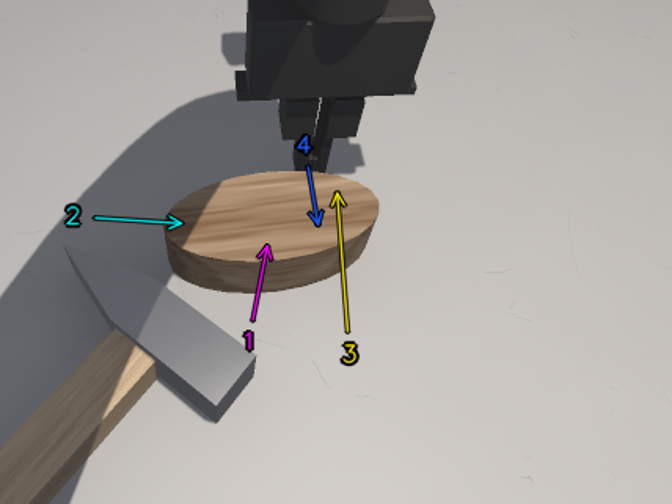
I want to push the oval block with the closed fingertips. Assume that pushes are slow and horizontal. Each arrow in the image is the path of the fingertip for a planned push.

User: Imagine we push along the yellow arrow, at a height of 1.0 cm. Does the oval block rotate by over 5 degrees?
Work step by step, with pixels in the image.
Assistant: The push goes from [347, 332] to [337, 193].
In the image, it goes mostly up.
The center of mass is at [270, 231]. Projected to the push's height, it's at [269, 239].
The push's line passes right of the center of mass.
Pushing up, right of the center of mass, turns it counterclockwise.
Answer: Yes
